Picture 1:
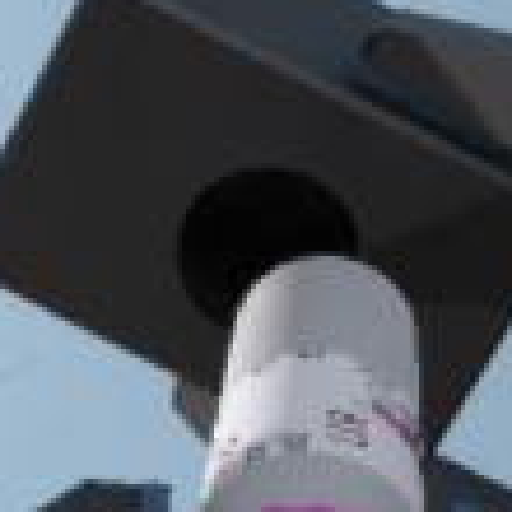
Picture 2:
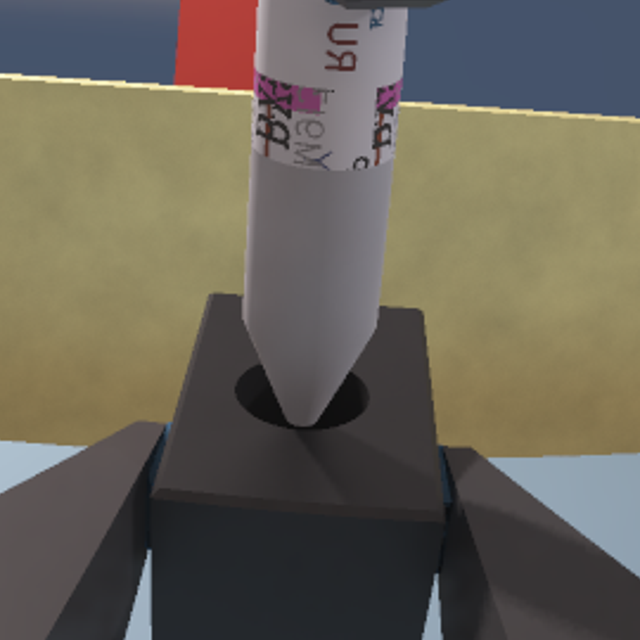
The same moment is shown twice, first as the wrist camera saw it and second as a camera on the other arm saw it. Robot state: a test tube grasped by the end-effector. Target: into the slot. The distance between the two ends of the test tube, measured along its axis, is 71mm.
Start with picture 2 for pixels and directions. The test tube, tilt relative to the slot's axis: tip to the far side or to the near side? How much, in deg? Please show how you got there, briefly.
If it were straight, the test tube would be seen about 56° from end-on
It's seen about 56° from end-on
Its back end leans 56 - 56 = 0°
Answer: 0°

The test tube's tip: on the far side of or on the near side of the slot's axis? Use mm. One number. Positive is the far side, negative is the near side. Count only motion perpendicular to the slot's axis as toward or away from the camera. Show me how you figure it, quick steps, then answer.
Picture 2: tip at (301, 417), slot at (302, 392)
Picture 1: tip at (329, 284), slot at (268, 255)
Let g be the gap along the axis, d the offset away from picture 2's camera, and s the offset to the right in picture 2
s ≈ 0.2 mm
In picture 2 it looks -3.1 mm out along the axis: 0.84 g + 0.54 d = -3.1
In picture 1 it looks 5.9 mm across the axis (right is positive): -0.95 d + 0.32 s = 5.9
Solving: g = 0.3 mm, d = -6.1 mm
Answer: -6.1

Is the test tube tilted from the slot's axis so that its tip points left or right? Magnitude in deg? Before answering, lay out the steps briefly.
Tip at (301, 417)
50 mm back along its center line: (333, 4)
If it were straight, that would be at (333, 5)
The difference has a component of 0.4 px left
At about 9.73 px/mm, that's 0.4 / 9.73 = 0.0 mm
Its back end leans asin(0.0 / 50) = 0° that way
Answer: 0°
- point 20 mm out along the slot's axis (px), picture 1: (255, 337)
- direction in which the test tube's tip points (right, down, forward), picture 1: [0.09, -0.15, 0.98]
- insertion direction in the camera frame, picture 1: [0.09, -0.15, 0.98]
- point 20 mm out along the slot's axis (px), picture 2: (313, 248)
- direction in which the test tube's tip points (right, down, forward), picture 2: [-0.05, 0.96, 0.29]
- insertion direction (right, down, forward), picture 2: [-0.05, 0.96, 0.29]
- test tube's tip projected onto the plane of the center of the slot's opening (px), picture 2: (301, 419)
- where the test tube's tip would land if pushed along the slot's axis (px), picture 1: (329, 283)

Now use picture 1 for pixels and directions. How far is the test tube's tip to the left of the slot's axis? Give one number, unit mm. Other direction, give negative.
-5.8

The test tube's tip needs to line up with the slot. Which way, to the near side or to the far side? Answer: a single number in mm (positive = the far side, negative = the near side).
-2.1
